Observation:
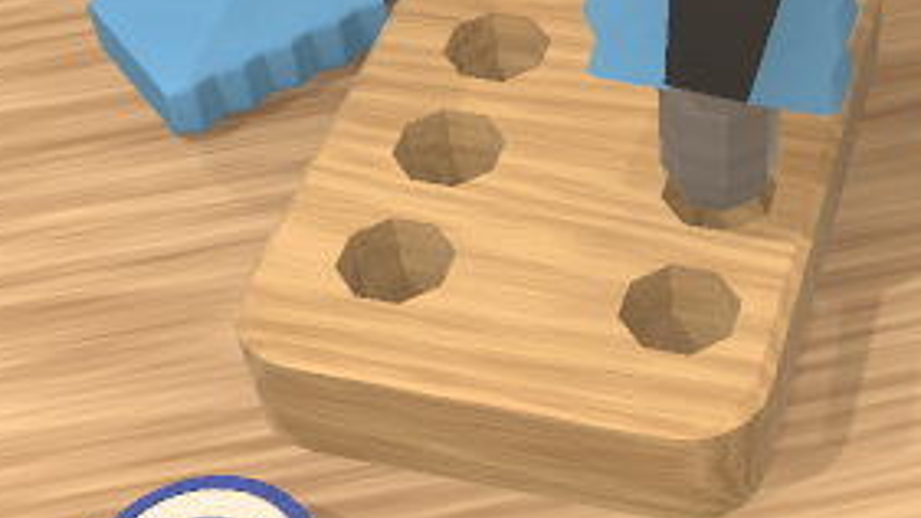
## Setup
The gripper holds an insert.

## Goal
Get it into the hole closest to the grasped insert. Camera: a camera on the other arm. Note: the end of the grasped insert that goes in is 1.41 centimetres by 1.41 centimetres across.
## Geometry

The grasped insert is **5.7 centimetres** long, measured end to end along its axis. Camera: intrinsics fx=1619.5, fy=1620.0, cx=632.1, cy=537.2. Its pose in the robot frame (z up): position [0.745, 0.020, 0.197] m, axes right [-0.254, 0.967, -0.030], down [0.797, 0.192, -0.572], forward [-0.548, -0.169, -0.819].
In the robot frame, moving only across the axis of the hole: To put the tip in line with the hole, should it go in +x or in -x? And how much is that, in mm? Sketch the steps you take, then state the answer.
Move right ≈ 0.0 mm, along [-0.21, 0.98, 0.00]
Move away from the camera ≈ 7.6 mm, along [-0.98, -0.21, 0.00]
x: 0.0 × -0.21 + 7.6 × -0.98 = -7.4 mm
Answer: -x, 7.4 mm
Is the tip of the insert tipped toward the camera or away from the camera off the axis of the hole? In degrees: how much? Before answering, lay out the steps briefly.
Tip at (719, 183)
10 mm back along its center line: (719, 122)
If it were straight, that would be at (720, 123)
The difference has a component of 1.2 px away from the camera
At about 5.36 px/mm, that's 1.2 / 5.36 = 0.2 mm
Its rear end leans asin(0.2 / 10) = 1° that way, so its tip points toward the camera
Answer: Toward, 1°
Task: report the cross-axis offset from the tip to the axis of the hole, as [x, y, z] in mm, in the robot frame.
[-7.5, -1.6, 0.0]
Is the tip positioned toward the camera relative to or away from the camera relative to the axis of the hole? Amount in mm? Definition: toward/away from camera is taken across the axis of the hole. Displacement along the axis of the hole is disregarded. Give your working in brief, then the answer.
Tip at (719, 183), hole at (719, 190)
Gap along the axis ≈ 8.4 mm
Pushed straight in, it lands at (718, 229)
Its miss has a component of 39.5 px toward the camera
Scale that way ≈ 5.16 px/mm
Offset = 39.5 / 5.16 = 7.7 mm
Answer: Toward, 7.7 mm
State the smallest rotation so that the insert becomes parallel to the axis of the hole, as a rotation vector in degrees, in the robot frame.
[-1, 1, 0]
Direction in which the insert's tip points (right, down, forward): [0.04, 0.59, 0.81]
